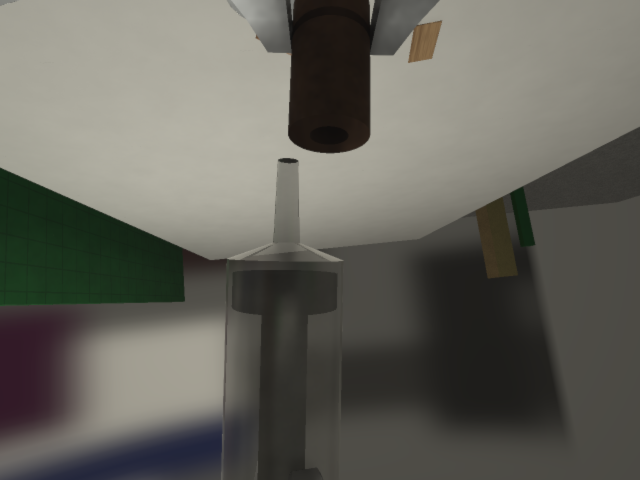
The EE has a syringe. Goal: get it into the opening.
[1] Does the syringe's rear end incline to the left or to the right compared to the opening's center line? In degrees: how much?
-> 1° right
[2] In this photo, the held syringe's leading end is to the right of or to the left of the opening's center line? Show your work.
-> Leading end at (288, 160), opening at (329, 135)
Gap along the axis ≈ 0.4 mm
Pushed straight in, it lands at (288, 158)
Its miss has a component of 39.8 px to the left
Scale that way ≈ 5.93 px/mm
Offset = 39.8 / 5.93 = 6.7 mm
Answer: Left
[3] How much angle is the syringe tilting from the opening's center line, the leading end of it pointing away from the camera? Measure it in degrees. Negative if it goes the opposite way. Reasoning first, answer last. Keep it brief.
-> Leading end at (288, 160)
50 mm back along its center line: (282, 440)
If it were straight, that would be at (275, 463)
The difference has a component of 19.1 px further from the camera
At about 2.44 px/mm, that's 19.1 / 2.44 = 7.8 mm
Its rear end leans asin(7.8 / 50) = 9° that way, so its leading end points nearer to the camera
Answer: -9
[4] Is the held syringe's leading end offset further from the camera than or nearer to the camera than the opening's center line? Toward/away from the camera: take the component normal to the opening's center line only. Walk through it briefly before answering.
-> Leading end at (288, 160), opening at (329, 135)
Gap along the axis ≈ 0.4 mm
Pushed straight in, it lands at (288, 158)
Its miss has a component of 24.4 px further from the camera
Scale that way ≈ 2.59 px/mm
Offset = 24.4 / 2.59 = 9.4 mm
Answer: Further
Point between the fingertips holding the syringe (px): (289, 435)
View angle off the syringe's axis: 76°
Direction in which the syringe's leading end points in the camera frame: [0.02, -1.00, 0.03]
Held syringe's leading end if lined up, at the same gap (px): (328, 138)
